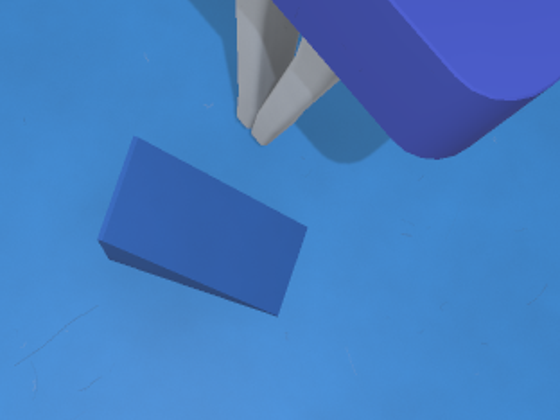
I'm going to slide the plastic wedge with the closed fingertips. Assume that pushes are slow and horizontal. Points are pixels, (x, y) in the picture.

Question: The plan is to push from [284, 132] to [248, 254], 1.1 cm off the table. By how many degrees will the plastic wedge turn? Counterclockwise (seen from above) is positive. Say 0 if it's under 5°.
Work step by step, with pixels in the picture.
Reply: In the picture, it goes mostly down.
The center of mass is at [183, 228].
The push's line passes right of the center of mass.
Pushing down, right of the center of mass, turns it clockwise.
Answer: -39
